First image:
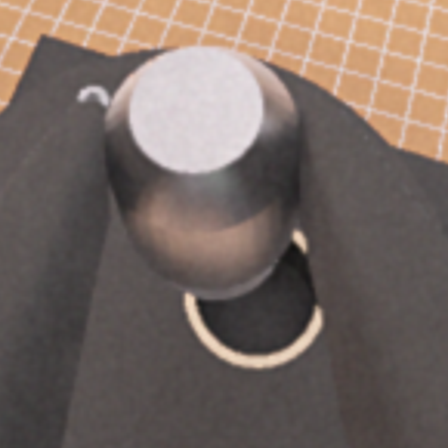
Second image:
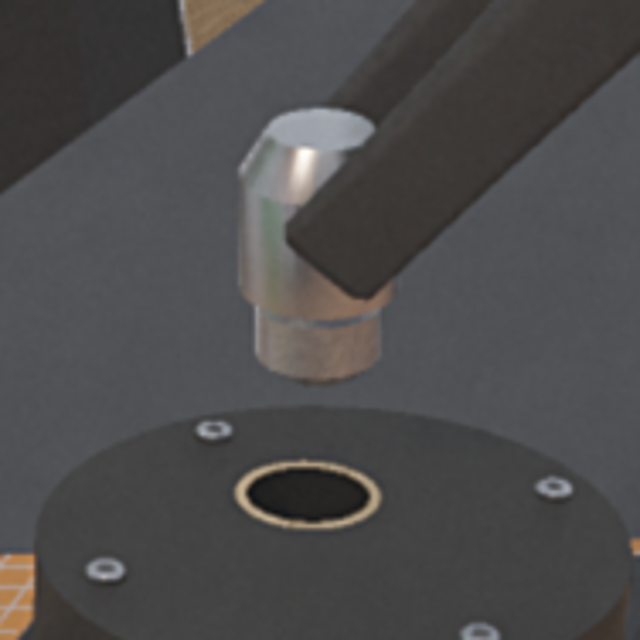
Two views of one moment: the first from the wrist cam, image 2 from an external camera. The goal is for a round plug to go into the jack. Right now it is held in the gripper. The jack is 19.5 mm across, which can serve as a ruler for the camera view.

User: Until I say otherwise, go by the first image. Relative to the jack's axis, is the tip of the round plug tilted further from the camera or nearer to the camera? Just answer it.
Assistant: Nearer
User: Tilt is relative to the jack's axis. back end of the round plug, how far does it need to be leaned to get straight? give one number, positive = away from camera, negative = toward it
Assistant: -3°
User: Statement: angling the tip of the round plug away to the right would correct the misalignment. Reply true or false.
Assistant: false
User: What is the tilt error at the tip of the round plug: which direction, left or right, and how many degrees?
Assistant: Right, 2°
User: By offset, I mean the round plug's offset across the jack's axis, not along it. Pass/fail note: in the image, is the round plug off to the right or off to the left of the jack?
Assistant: Off to the left
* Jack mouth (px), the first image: [256, 289]
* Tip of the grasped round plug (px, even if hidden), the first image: [217, 236]
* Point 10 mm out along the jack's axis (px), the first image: [255, 269]
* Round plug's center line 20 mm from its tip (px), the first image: [207, 177]
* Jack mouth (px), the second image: [308, 494]
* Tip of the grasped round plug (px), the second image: [318, 366]
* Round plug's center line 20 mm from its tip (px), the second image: [320, 248]
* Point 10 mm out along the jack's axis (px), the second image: [312, 437]
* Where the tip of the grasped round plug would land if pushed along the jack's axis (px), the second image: [309, 510]
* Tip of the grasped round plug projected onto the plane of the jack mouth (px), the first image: [221, 289]
